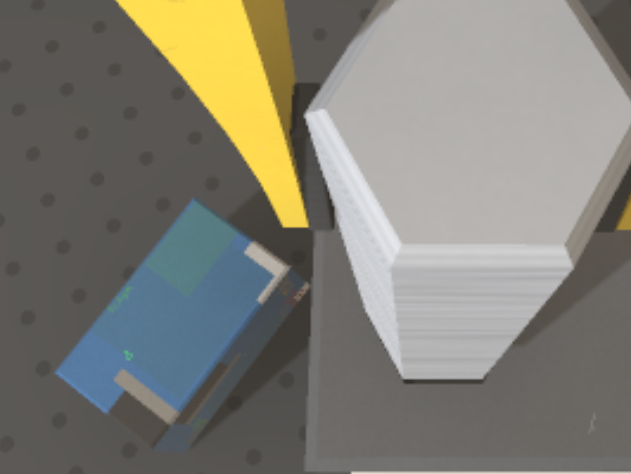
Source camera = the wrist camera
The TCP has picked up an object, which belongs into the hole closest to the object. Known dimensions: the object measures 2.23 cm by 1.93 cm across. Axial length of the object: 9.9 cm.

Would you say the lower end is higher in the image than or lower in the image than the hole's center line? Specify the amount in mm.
0 mm
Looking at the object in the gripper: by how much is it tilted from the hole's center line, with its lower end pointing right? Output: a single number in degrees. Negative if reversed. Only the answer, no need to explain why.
-5
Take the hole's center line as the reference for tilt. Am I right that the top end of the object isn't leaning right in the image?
No
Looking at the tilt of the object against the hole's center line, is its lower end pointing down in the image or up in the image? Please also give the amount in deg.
1° up
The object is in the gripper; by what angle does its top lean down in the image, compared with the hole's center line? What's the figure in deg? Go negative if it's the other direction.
+1
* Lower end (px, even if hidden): [442, 312]
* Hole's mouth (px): [443, 315]
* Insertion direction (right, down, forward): [0.04, 0.32, 0.95]
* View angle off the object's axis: 7°
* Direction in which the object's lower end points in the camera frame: [-0.04, 0.31, 0.95]
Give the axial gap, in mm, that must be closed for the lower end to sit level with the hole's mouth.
Hard to tell from nearly end-on: probably 0 to 12 mm. A side view would settle it.
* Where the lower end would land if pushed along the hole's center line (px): [443, 315]
